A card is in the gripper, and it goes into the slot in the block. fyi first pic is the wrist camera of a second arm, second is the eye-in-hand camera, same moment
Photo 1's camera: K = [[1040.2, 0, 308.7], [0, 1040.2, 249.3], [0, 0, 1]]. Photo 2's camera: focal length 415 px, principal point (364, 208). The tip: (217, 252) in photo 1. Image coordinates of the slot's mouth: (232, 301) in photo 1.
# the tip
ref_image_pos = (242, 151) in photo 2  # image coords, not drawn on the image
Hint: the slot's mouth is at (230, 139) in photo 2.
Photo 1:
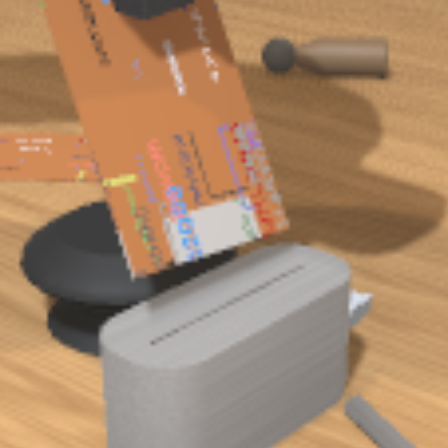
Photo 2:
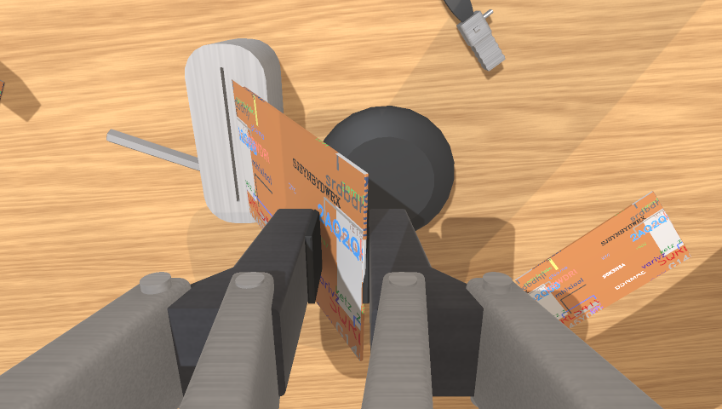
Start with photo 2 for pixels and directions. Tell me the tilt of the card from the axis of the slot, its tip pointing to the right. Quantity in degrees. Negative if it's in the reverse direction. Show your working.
Tip at (242, 151)
50 mm back along its center line: (298, 211)
If it were straight, that would be at (199, 208)
The difference has a component of 91.4 px to the right
At about 3.61 px/mm, that's 91.4 / 3.61 = 25.3 mm
Its rear end leans asin(25.3 / 50) = 30° that way, so its tip points to the left
So: -30
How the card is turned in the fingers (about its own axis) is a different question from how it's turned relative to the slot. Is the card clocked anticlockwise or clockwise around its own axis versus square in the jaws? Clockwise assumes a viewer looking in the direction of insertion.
Clockwise
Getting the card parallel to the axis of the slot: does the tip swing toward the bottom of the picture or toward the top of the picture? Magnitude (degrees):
5° down
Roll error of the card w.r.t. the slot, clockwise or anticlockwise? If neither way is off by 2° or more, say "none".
none
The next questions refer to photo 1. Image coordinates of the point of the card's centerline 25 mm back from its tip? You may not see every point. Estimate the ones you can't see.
(185, 156)
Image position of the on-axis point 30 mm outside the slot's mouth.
(232, 189)
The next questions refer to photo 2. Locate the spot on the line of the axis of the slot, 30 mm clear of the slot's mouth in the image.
(207, 163)
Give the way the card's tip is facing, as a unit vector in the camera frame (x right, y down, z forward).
[-0.53, -0.44, 0.72]
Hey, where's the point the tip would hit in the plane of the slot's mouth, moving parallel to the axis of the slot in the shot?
(248, 143)
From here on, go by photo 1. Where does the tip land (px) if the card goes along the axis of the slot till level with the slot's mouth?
(217, 290)
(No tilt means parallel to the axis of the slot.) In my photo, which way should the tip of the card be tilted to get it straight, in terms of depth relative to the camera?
Away from the camera
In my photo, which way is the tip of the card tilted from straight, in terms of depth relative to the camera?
Toward the camera
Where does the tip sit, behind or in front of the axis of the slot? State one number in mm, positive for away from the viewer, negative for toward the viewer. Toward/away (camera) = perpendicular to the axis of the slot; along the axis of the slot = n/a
6.3
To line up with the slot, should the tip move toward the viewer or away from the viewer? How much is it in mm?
6.3 mm toward
